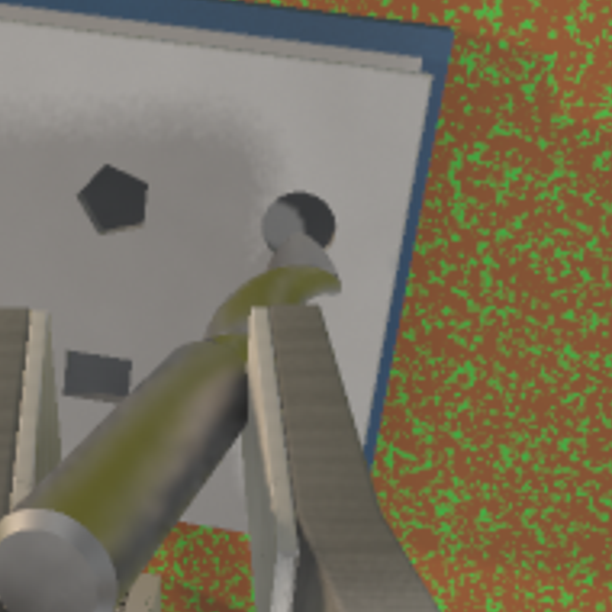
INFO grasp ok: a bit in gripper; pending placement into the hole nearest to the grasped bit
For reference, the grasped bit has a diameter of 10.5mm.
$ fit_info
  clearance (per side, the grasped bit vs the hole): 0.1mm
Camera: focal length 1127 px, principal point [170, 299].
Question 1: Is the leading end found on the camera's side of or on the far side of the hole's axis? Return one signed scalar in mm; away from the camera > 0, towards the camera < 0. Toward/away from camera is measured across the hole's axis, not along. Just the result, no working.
2.7

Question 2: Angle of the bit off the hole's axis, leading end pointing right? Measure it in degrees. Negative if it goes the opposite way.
12

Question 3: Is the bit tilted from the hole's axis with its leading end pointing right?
Yes

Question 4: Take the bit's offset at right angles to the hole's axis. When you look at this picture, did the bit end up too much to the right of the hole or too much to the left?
right

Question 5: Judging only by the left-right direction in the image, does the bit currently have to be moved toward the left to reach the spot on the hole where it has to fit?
Yes
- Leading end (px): [314, 264]
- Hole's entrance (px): [298, 228]
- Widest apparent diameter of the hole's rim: 74 px
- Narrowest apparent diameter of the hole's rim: 71 px
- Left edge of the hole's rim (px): [262, 224]
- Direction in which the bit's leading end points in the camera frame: [0.34, -0.29, 0.90]

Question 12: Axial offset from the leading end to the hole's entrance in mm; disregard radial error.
Can't tell exactly when looking along the axis: roughly 0 to 16 mm. A look from the side would help.
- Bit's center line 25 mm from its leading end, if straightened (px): [310, 324]
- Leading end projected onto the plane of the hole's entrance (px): [315, 247]
